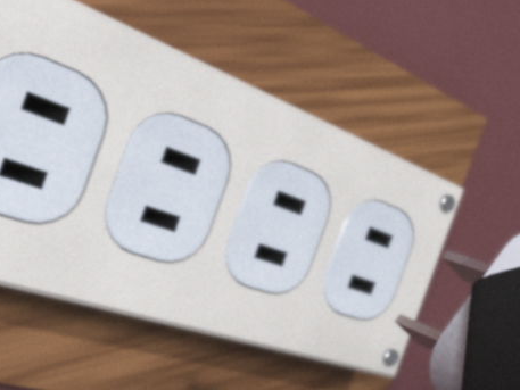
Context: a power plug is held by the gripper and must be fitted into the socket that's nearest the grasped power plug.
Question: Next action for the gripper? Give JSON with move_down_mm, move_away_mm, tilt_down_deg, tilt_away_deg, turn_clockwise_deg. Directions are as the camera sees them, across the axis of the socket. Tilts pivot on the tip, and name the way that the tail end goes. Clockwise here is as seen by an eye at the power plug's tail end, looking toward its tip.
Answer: {"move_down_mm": -0.6, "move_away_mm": 0.0, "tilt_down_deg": 0, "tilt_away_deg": 6, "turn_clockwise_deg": -21}
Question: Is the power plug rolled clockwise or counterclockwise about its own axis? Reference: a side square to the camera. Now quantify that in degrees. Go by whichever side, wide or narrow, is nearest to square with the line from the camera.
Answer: 19° clockwise
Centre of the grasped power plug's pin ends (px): [430, 296]
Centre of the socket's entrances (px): [170, 189]
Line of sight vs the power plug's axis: 40°
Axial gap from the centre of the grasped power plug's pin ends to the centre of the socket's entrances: 0.081 m
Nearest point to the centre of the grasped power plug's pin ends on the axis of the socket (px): [432, 292]
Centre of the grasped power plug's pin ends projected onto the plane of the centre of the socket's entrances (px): [169, 192]
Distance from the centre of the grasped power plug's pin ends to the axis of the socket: 0.001 m
